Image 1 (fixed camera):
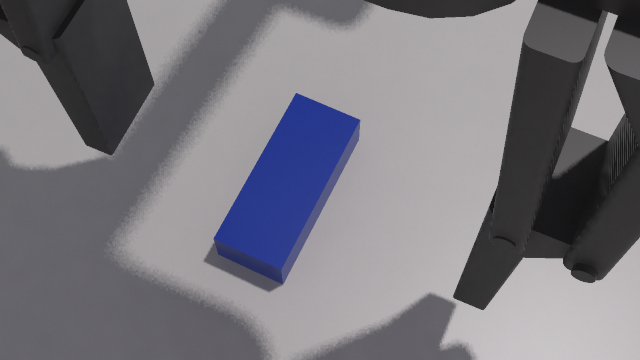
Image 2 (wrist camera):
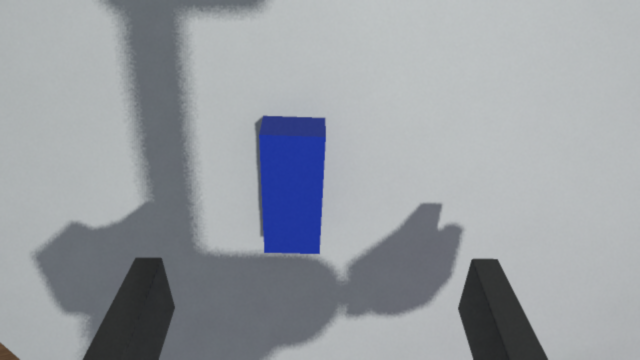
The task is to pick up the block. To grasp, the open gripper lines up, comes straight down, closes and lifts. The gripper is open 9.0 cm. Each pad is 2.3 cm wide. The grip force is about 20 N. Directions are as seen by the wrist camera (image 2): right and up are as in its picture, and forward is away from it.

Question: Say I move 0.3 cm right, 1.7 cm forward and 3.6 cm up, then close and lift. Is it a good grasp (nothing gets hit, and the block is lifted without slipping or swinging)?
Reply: Yes

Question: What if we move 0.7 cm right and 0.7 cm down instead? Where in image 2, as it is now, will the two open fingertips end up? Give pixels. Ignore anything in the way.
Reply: [192, 308] and [487, 309]
